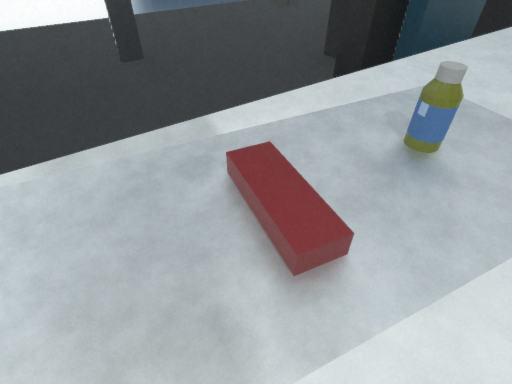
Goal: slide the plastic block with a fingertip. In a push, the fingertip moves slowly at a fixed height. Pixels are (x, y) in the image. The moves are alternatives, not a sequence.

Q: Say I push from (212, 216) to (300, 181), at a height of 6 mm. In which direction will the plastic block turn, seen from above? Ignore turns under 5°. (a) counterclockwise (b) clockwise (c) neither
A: b

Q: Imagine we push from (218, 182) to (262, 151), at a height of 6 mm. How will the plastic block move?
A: It slides, and turns clockwise by about 30° (seen from above).

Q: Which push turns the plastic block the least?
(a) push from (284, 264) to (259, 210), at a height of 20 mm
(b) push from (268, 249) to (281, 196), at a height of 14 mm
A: (a)

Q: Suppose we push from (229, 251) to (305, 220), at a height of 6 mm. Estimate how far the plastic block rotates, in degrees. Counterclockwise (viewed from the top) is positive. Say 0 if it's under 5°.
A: 31

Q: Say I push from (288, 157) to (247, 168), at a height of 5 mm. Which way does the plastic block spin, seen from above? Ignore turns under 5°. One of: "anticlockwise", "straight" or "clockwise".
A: anticlockwise

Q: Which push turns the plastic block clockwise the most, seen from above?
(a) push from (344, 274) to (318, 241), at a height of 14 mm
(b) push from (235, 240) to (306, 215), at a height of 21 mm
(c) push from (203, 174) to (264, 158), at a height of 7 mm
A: (c)

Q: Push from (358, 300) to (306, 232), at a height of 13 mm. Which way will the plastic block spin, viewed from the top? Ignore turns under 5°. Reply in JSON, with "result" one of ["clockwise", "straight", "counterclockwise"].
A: {"result": "straight"}

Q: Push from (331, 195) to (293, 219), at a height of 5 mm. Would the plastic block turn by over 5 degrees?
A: Yes

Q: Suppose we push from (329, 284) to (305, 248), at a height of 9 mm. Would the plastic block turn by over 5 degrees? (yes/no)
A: no

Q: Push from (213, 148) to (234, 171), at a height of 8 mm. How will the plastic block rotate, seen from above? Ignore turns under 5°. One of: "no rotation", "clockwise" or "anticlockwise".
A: no rotation
